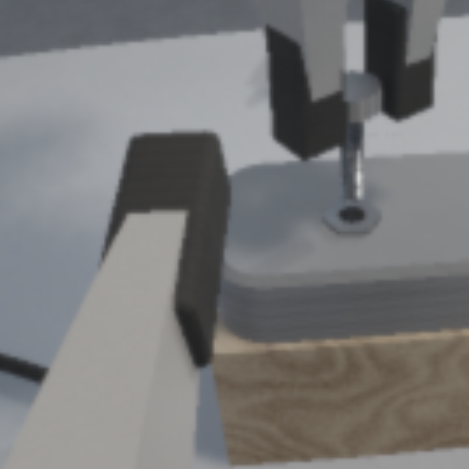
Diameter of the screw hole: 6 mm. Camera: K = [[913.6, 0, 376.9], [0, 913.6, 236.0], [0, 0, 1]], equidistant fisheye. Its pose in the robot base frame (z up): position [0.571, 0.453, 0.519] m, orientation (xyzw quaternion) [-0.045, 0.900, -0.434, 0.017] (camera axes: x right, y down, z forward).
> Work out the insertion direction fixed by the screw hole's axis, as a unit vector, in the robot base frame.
[0.00, 0.00, -1.00]
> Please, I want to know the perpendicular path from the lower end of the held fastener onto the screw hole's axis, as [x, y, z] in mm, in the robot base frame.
[0.1, 0.1, 0.0]
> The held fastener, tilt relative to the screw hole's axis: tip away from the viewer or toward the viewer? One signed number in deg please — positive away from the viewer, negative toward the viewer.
+2
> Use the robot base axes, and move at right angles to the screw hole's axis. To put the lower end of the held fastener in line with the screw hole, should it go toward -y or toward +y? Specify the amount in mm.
+y, 0.1 mm
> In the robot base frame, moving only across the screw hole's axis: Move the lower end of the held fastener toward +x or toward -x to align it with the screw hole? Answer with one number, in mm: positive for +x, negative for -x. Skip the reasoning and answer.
+0.1
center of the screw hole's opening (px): (352, 214)
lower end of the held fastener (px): (352, 196)
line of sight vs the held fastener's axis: 52 deg
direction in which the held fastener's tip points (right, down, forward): [-0.01, 0.76, 0.65]
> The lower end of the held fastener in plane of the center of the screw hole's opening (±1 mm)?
no
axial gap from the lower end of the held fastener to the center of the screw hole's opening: 4.8 mm
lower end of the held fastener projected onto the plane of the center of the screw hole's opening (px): (352, 214)
